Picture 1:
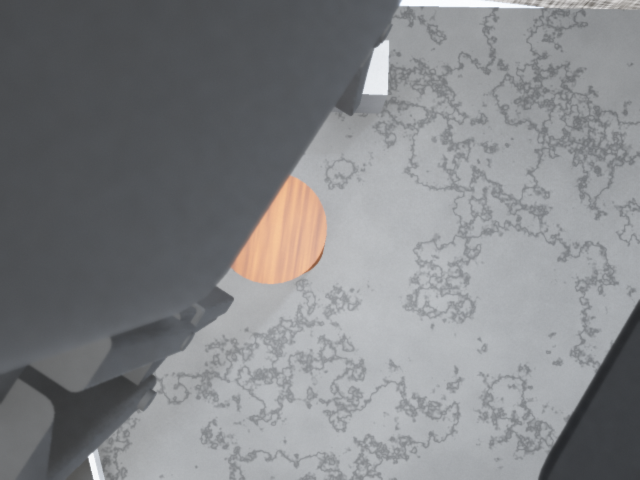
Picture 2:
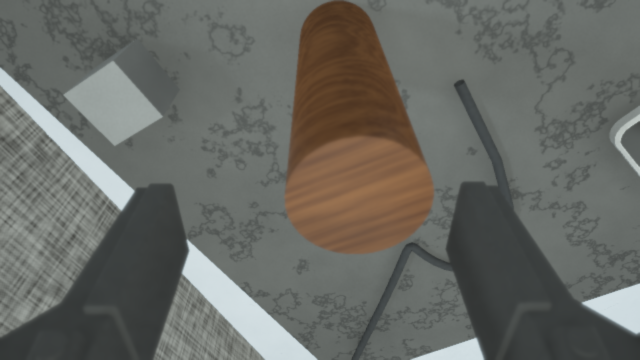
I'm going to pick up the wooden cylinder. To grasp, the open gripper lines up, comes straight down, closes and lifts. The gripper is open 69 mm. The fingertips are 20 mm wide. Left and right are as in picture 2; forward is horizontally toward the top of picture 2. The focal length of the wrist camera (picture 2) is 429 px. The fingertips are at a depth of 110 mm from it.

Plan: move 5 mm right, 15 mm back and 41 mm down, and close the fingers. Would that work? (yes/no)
no
